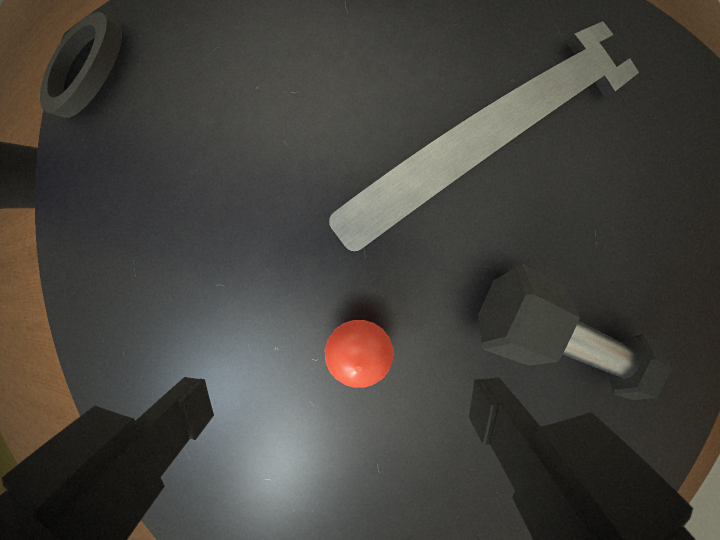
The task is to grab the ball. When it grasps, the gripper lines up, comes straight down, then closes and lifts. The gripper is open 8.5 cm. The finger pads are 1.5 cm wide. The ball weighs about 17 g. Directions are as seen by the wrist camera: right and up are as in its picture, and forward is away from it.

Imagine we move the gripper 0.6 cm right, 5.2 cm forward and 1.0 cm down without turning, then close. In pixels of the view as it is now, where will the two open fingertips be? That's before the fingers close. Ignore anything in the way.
[271, 375] and [444, 373]

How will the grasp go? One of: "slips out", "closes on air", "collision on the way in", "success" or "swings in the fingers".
closes on air

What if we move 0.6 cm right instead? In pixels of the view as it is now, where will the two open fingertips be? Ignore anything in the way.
[225, 399] and [487, 396]

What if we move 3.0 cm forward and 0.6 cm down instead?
[243, 383] and [444, 383]

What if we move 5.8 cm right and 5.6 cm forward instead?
[375, 357] and [531, 345]
